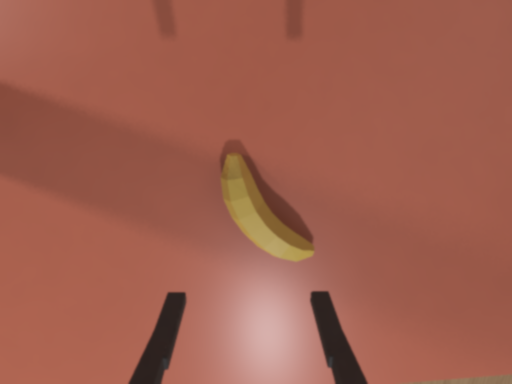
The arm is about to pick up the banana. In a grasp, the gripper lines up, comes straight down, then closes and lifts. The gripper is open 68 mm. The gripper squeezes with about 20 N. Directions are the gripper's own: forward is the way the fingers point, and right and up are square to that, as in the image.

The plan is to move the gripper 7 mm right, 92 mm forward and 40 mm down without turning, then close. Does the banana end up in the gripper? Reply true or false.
false

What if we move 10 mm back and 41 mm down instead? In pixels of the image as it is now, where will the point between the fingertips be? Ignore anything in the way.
(248, 367)

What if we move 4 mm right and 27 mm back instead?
(256, 334)

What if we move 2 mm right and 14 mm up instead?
(251, 276)

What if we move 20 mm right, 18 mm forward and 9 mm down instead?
(281, 287)
